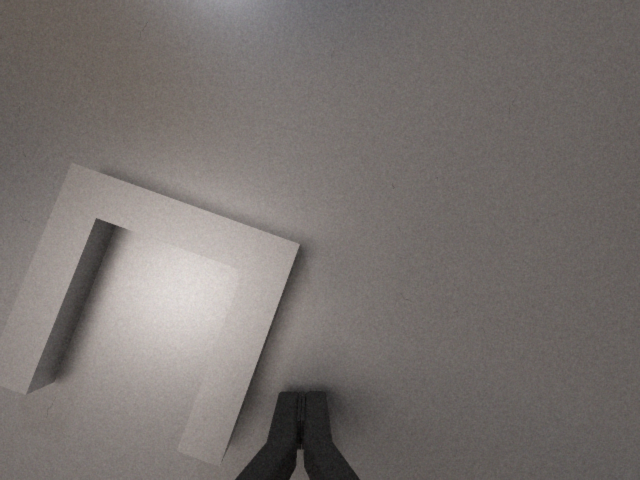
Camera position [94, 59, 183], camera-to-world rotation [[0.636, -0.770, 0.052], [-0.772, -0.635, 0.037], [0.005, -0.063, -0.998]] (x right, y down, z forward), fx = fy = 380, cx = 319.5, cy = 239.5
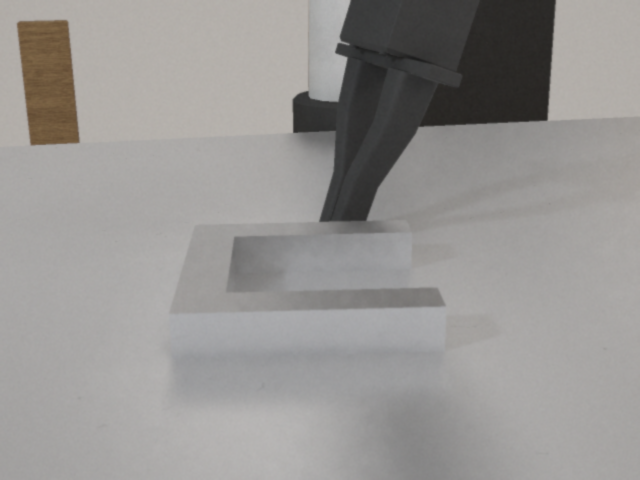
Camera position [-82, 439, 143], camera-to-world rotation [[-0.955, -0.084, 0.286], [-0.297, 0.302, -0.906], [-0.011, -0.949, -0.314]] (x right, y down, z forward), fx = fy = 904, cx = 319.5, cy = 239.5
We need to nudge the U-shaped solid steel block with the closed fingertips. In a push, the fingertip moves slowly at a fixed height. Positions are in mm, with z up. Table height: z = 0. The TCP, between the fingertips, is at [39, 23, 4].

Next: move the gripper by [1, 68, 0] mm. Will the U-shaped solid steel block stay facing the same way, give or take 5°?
Yes.

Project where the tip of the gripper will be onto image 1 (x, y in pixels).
[192, 308]
